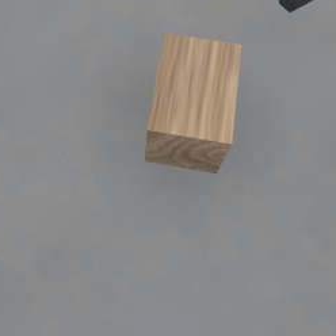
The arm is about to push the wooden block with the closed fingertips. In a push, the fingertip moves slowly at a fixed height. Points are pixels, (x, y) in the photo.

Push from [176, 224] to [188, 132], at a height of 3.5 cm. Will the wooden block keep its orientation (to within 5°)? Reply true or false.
true
